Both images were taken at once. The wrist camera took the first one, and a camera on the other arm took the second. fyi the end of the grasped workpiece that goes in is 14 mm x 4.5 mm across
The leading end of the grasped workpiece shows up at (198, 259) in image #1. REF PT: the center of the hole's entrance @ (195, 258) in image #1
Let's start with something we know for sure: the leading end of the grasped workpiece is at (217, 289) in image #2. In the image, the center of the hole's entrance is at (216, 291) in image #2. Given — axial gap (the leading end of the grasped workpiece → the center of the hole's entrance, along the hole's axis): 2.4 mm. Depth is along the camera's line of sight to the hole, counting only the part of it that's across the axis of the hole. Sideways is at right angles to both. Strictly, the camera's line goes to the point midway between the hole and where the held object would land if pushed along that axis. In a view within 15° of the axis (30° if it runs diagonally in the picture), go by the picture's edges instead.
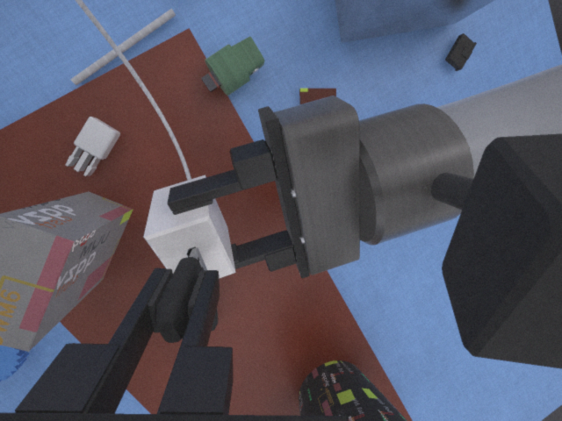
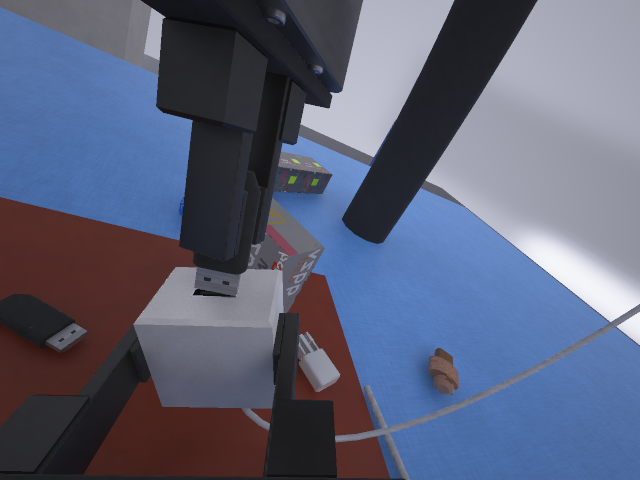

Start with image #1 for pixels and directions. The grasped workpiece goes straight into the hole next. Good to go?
No. Swing the grasped workpiece's back end 15.4° right and 6.1° away from the camera, pivoting on its leading end. Move the grasped workpiece 1 mm left and 2 mm away from the camera. Then push it straight in.
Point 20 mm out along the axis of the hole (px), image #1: (196, 290)
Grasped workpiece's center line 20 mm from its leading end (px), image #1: (186, 288)
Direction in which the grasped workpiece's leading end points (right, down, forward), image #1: [-0.02, -0.45, 0.89]
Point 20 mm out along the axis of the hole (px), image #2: (208, 242)
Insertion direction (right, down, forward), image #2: [-0.04, 0.88, 0.48]
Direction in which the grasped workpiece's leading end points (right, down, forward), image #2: [-0.23, 0.94, 0.27]
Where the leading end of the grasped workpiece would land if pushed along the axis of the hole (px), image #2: (217, 295)
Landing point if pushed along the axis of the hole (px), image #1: (198, 255)
